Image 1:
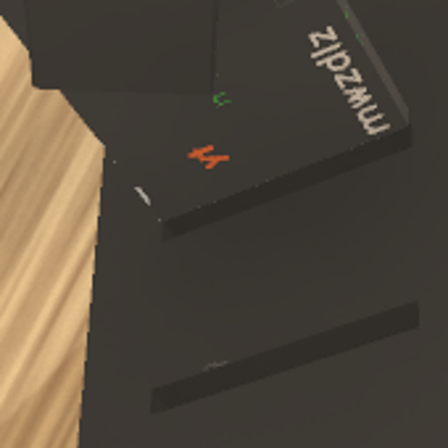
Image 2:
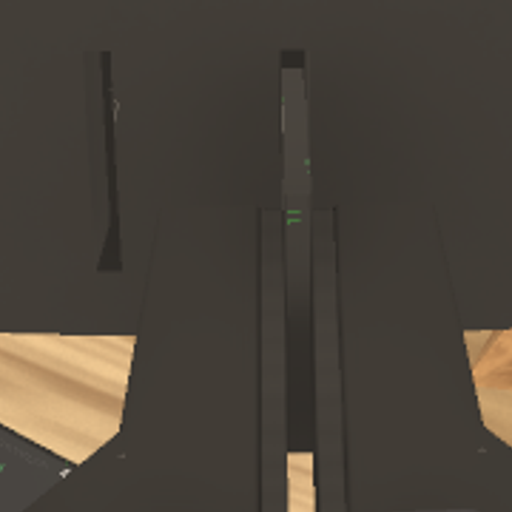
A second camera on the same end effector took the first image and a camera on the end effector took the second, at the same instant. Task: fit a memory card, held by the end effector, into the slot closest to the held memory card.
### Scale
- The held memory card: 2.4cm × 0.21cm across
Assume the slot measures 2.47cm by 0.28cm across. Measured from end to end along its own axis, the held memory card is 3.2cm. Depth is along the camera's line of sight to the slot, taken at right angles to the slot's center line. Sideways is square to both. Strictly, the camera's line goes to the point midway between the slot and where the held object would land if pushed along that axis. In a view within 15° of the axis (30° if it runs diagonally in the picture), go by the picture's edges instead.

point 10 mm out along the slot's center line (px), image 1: x=228, y=106
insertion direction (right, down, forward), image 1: [0.50, 0.45, 0.74]
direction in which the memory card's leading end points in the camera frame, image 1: [0.50, 0.45, 0.74]
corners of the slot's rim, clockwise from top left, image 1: x=162, y=219, x=411, y=123, x=412, y=146, x=161, y=242
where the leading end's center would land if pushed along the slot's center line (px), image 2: x=292, y=172

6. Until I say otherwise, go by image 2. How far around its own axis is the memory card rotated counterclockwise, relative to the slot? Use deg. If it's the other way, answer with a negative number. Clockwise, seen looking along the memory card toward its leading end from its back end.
0
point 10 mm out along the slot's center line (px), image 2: x=296, y=202
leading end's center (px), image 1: x=281, y=168
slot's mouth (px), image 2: x=294, y=164
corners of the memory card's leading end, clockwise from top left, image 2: x=281, y=67, x=302, y=67, x=304, y=283, x=284, y=284
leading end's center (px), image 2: x=293, y=179
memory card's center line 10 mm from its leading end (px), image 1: x=227, y=88
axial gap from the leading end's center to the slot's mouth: 1.9 mm

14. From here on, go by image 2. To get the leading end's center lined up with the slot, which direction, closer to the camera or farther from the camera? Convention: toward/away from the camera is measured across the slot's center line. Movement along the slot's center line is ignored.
closer

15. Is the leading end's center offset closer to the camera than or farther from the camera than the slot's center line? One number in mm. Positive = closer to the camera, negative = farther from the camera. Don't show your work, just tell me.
-0.9
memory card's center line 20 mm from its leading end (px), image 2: x=296, y=265
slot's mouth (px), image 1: x=282, y=184
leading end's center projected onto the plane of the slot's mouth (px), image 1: x=291, y=182
